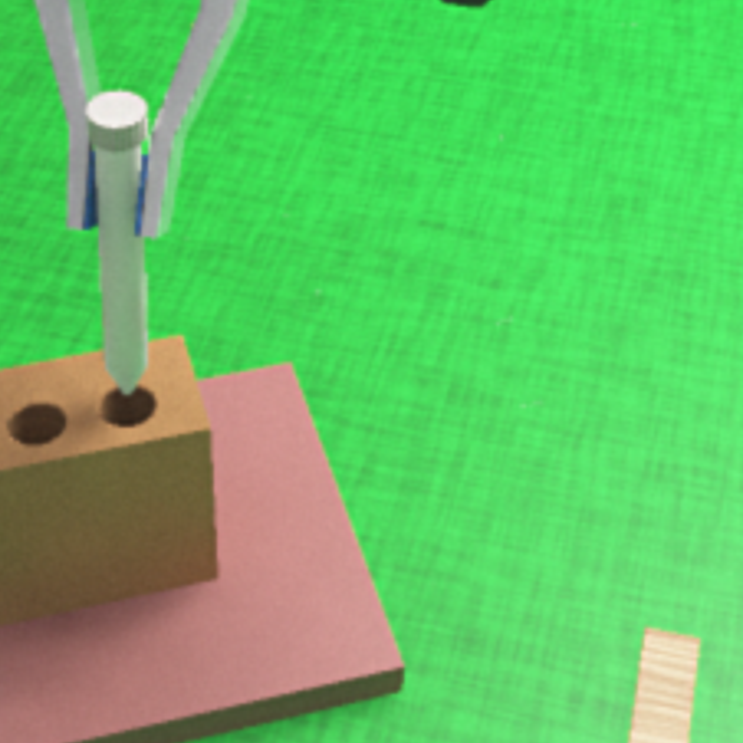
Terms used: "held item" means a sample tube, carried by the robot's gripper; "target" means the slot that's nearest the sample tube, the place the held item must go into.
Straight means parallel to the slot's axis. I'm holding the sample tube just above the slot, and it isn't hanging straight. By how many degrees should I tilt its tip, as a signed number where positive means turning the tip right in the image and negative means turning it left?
2°
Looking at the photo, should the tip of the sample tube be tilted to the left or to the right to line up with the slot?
To the right.
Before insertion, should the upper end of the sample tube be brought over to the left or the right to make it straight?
left
